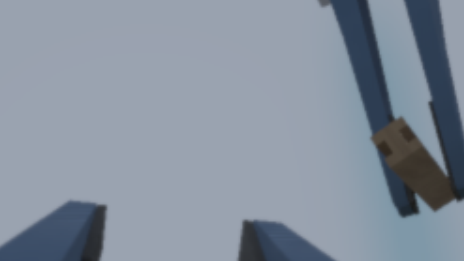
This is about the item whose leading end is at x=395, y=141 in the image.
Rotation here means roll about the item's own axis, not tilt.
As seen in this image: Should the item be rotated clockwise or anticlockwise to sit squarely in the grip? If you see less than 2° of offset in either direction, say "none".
clockwise
